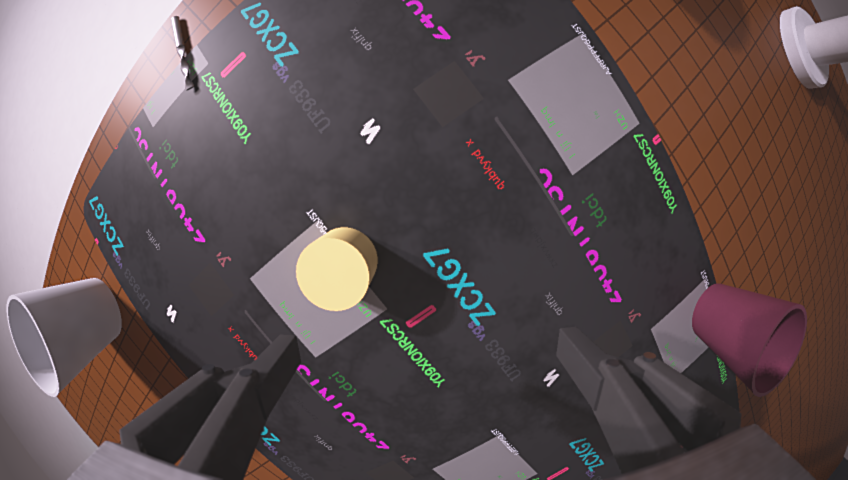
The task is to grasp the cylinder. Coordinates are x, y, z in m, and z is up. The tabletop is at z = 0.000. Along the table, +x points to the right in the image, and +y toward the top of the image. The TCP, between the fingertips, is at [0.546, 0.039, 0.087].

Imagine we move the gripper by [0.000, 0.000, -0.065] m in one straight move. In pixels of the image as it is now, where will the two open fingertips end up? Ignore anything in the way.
[336, 294] and [517, 289]

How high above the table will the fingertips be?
0.022 m

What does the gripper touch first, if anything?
The cylinder

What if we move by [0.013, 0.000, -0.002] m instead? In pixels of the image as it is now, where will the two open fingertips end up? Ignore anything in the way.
[329, 349] and [583, 338]

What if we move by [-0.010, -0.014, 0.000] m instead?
[282, 375] and [530, 372]
